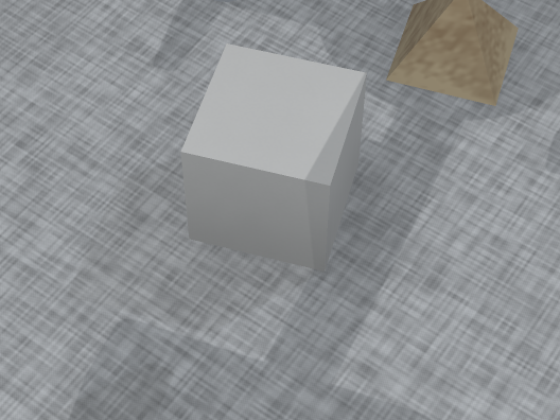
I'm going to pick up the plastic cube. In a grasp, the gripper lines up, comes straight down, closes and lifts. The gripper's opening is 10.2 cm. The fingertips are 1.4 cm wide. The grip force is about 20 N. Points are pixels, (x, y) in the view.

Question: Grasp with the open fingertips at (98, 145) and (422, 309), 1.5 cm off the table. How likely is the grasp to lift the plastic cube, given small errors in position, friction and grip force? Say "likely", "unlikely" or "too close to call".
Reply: too close to call
